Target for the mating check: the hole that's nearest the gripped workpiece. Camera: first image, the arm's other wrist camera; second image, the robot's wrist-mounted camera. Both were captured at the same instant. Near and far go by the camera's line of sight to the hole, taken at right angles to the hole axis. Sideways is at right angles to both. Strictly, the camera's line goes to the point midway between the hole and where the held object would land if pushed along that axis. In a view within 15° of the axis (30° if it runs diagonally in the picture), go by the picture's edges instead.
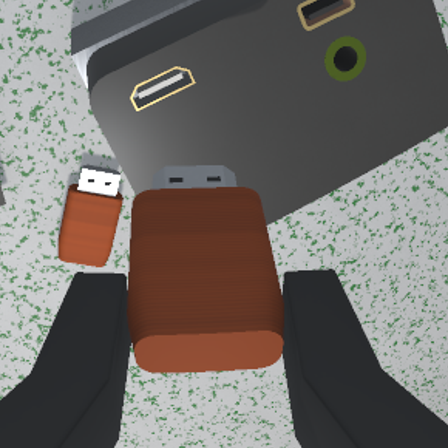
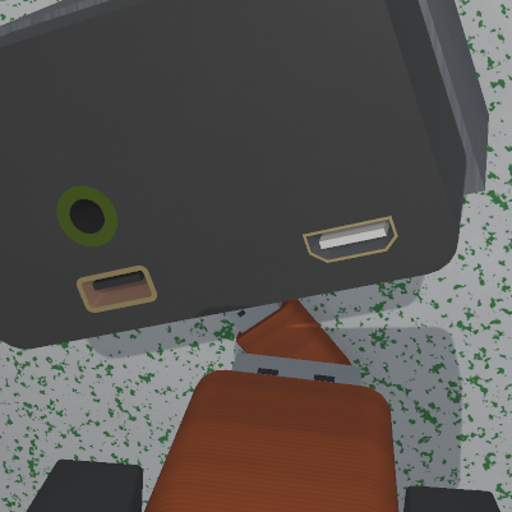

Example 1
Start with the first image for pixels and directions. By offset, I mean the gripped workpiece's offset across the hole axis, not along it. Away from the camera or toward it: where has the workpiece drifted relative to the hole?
Away from it
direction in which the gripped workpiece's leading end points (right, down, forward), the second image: [0.07, -0.07, 1.00]
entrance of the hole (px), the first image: (161, 86)
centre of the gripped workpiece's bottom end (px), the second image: (297, 377)
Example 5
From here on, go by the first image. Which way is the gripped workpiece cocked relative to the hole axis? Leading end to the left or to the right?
right
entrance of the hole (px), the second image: (351, 241)
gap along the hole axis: 42.0 mm
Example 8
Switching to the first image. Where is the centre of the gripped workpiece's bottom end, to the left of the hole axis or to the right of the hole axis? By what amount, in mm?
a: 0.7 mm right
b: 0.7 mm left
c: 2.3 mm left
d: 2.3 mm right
c
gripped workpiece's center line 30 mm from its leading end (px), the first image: (204, 304)
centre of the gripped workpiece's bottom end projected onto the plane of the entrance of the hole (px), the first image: (159, 105)
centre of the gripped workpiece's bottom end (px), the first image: (193, 175)
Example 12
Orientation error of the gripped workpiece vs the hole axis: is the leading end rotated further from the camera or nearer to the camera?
nearer
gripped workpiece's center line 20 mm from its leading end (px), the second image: (281, 475)
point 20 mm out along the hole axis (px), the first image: (175, 112)
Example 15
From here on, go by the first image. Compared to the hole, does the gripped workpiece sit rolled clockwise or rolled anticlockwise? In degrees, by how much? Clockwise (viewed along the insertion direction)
clockwise, 22 deg
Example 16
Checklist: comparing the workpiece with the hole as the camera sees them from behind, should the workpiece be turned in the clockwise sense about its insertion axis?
No
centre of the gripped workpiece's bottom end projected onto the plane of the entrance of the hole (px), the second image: (356, 215)
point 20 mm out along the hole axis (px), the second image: (327, 307)
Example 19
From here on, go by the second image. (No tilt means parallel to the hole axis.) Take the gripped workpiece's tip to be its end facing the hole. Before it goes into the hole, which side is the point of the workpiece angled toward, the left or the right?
It's angled toward the left.
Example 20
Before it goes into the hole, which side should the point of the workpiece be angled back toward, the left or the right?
It should be angled back toward the right.
